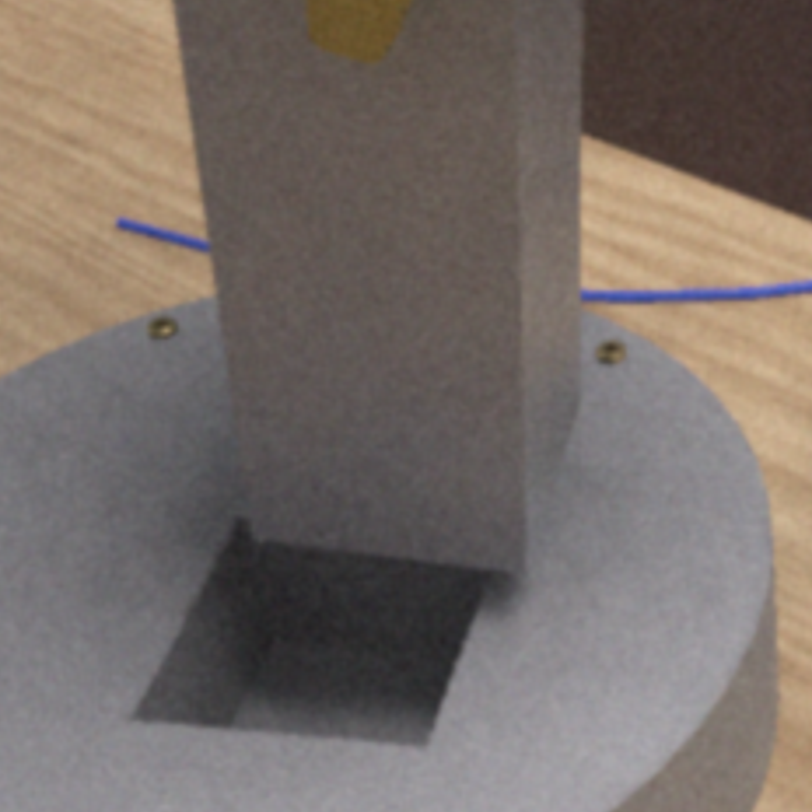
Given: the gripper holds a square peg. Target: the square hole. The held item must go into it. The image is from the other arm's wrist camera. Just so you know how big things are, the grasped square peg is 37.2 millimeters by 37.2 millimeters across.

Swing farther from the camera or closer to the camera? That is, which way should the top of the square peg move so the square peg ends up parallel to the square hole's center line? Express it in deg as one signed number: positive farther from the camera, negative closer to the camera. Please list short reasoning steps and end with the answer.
If it were straight, the square peg would be seen about 52° from end-on
It's seen about 50° from end-on
Its top leans 52 - 50 = 2° closer to the camera, so its bottom points farther from the camera
So: +2
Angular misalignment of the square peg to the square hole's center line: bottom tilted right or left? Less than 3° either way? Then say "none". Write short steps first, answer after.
Bottom at (425, 473)
50 mm back along its center line: (404, 164)
If it were straight, that would be at (365, 161)
The difference has a component of 36.9 px right
At about 8.19 px/mm, that's 36.9 / 8.19 = 4.5 mm
Its top leans asin(4.5 / 50) = 5° that way, so its bottom points left
So: Left
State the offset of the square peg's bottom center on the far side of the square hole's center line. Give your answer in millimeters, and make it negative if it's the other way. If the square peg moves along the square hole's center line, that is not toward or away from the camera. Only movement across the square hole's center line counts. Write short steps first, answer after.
Bottom at (425, 473), square hole at (325, 621)
Gap along the axis ≈ 9.6 mm
Pushed straight in, it lands at (435, 525)
Its miss has a component of 69.8 px farther from the camera
Scale that way ≈ 4.7 px/mm
Offset = 69.8 / 4.7 = 14.9 mm
So: +14.9
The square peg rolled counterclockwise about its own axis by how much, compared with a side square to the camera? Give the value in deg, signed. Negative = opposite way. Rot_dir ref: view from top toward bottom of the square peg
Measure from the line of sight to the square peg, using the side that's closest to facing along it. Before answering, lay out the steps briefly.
Across its bottom, its midline runs from (304, 458) to (547, 488)
Square to the camera, that would run from (298, 482) to (549, 464)
So it's rolled about 17° clockwise
So: -17
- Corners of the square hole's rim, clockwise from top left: (239, 516), (503, 534), (424, 743), (128, 717)
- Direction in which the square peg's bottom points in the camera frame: [-0.05, 0.77, 0.63]
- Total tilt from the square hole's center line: 6°
